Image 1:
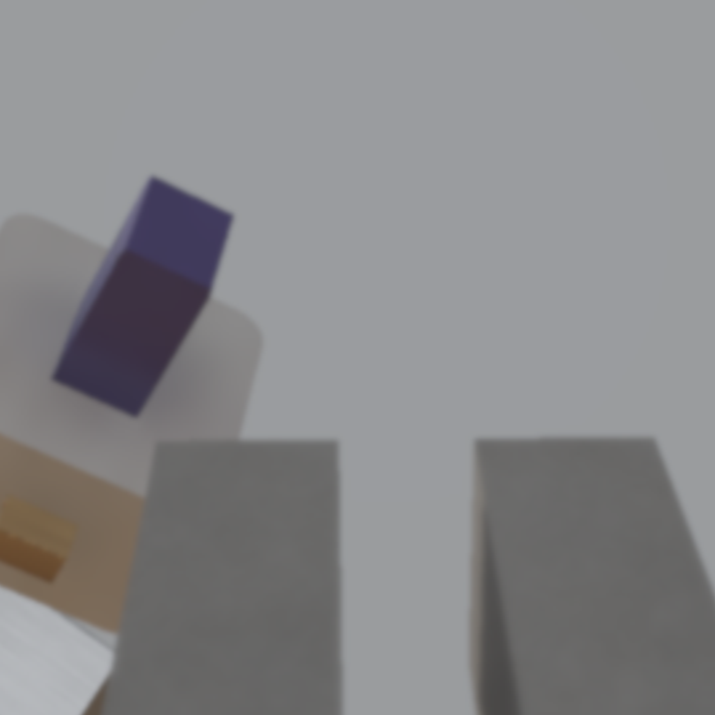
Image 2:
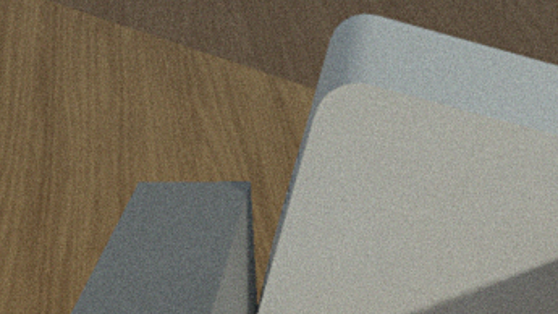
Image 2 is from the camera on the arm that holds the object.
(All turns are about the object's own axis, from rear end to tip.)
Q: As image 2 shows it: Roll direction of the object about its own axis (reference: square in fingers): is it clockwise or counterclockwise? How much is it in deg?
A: 17° clockwise
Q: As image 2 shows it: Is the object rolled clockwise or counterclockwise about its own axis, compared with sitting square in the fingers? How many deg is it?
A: 17° clockwise
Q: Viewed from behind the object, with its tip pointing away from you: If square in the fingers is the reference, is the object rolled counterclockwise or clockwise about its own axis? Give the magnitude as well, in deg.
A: 17° clockwise
